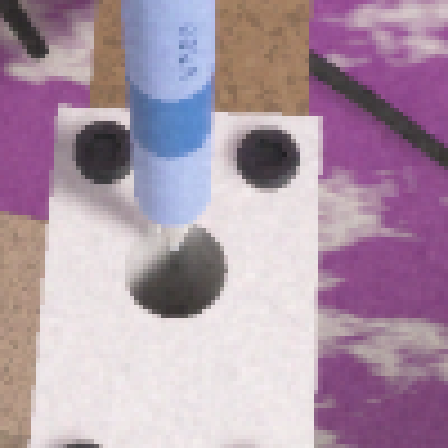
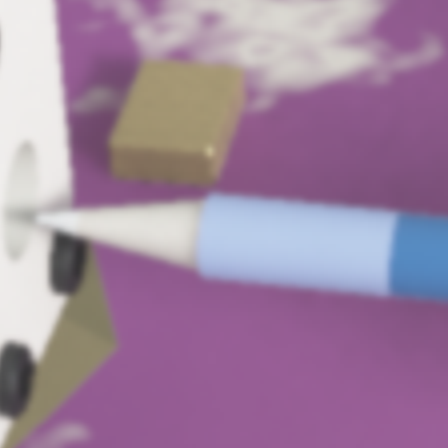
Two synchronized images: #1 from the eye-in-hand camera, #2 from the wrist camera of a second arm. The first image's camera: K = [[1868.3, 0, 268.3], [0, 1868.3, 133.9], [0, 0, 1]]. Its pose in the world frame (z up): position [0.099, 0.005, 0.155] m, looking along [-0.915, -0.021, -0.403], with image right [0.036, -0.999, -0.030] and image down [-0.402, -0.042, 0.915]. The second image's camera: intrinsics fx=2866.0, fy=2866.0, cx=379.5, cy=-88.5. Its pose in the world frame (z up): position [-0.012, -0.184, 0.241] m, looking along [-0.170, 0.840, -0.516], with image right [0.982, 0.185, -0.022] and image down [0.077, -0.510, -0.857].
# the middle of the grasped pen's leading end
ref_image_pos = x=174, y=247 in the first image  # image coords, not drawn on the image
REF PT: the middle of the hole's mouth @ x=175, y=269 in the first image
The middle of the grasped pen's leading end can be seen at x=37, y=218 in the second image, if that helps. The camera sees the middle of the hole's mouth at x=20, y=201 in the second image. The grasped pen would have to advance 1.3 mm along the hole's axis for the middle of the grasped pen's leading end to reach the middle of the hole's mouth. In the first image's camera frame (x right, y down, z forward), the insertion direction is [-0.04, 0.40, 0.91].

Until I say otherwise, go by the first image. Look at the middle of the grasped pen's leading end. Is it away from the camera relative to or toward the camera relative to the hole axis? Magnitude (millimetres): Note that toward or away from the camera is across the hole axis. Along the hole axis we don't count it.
Away, 2 mm
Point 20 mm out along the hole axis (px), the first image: x=173, y=198
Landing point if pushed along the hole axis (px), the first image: x=174, y=251
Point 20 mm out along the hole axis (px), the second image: x=241, y=222
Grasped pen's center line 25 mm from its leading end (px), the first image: x=171, y=152
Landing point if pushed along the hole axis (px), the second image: x=23, y=217
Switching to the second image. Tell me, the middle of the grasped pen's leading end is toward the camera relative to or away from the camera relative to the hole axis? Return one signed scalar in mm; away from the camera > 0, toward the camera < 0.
1
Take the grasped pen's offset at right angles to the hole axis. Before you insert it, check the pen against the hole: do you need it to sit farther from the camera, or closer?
Closer
